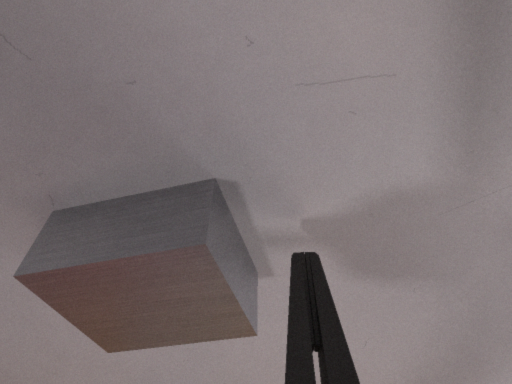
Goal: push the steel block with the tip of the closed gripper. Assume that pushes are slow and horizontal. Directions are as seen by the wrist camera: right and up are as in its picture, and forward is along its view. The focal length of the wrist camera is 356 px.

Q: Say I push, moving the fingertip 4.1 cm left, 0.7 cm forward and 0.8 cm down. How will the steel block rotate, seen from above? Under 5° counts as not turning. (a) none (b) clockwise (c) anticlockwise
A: a

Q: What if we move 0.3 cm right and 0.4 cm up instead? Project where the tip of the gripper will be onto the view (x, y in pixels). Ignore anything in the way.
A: (312, 245)

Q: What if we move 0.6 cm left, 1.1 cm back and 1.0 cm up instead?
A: (290, 233)

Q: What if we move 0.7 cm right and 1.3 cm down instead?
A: (321, 290)
